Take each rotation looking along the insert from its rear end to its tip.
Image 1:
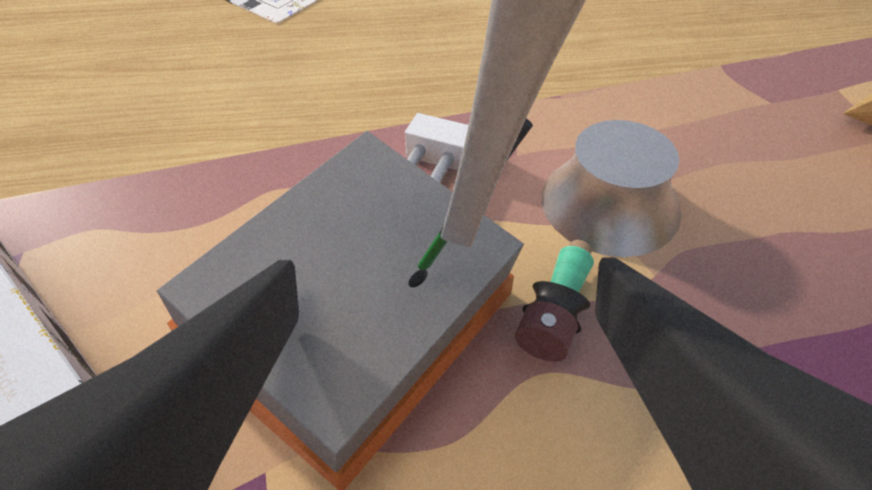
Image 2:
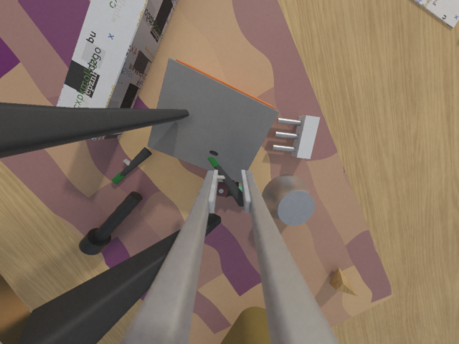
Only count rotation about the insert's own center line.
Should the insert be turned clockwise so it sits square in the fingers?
No

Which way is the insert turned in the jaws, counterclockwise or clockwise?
Clockwise
